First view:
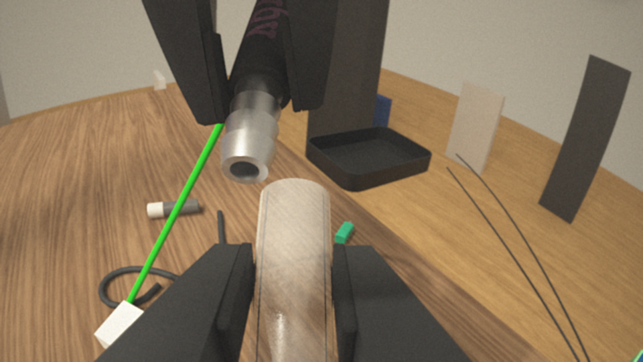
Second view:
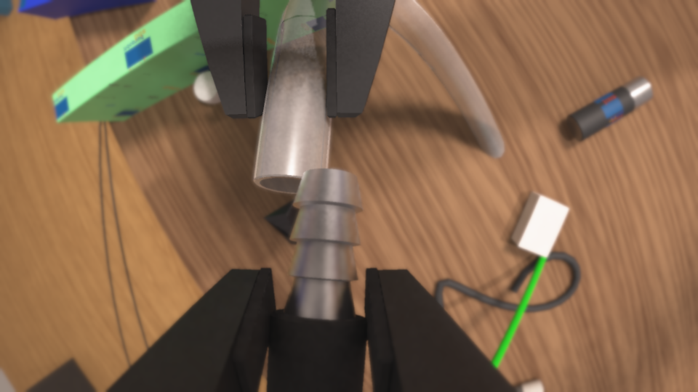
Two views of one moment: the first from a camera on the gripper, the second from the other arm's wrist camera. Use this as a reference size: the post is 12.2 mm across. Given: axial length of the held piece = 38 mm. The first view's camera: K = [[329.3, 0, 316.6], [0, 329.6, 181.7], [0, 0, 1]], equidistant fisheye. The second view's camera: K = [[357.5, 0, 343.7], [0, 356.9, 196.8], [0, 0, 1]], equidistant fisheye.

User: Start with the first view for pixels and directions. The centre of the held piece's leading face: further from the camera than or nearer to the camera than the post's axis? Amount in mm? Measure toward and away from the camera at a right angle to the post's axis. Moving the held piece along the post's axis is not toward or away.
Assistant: 7.7 mm further
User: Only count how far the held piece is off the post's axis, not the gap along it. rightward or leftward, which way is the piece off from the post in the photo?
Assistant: rightward
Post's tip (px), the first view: (244, 170)
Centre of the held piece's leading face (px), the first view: (295, 197)
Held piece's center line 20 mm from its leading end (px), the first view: (292, 285)
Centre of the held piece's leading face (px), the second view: (289, 186)
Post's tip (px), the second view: (330, 176)
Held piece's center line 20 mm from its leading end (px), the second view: (299, 99)
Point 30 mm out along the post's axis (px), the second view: (342, 38)
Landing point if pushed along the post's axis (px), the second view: (289, 187)
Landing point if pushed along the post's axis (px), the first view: (295, 196)
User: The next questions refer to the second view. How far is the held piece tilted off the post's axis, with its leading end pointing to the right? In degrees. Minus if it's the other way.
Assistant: 1
